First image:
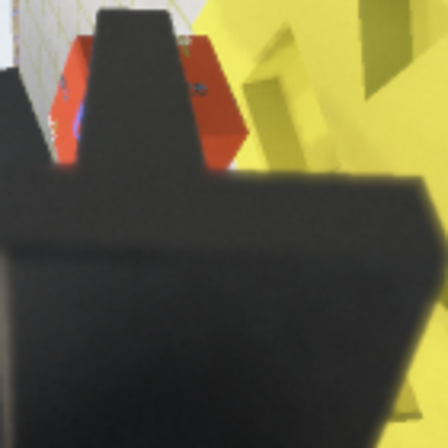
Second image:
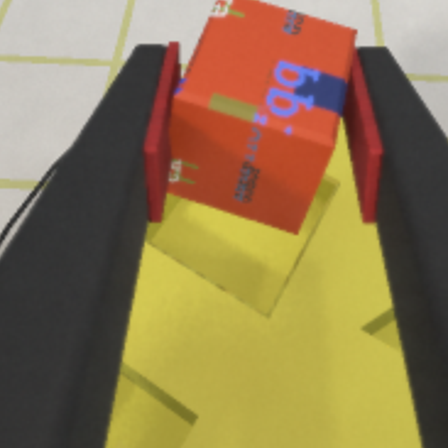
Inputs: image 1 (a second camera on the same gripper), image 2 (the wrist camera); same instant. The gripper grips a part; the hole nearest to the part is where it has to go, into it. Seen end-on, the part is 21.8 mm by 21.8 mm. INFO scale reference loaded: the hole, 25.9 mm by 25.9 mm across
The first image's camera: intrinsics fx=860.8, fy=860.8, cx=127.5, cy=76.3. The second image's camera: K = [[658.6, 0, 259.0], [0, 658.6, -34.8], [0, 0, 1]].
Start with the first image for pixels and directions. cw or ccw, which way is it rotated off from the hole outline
ccw
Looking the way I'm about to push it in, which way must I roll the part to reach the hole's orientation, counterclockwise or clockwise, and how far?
Clockwise, 15.7°.
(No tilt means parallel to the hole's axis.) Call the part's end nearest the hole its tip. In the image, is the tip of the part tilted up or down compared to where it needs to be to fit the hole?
down
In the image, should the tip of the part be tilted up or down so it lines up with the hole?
up
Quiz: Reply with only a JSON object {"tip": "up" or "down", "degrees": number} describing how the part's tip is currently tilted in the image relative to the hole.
{"tip": "down", "degrees": 6.5}
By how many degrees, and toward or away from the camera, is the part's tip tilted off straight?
4.6 degrees, away from the camera.
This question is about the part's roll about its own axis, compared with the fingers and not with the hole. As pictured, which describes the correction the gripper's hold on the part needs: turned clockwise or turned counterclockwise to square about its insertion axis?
It needs to be turned counterclockwise.
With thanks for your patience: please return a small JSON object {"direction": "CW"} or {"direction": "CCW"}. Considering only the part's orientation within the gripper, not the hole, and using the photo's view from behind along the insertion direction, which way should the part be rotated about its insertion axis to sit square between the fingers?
{"direction": "CCW"}
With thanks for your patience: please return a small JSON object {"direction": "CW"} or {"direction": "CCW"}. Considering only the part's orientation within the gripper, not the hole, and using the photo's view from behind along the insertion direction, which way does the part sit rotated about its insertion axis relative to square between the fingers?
{"direction": "CW"}
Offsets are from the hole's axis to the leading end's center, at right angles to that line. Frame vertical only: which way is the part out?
Toward the top
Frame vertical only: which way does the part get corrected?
Toward the bottom
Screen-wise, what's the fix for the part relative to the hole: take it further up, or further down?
Take it further down on the screen.
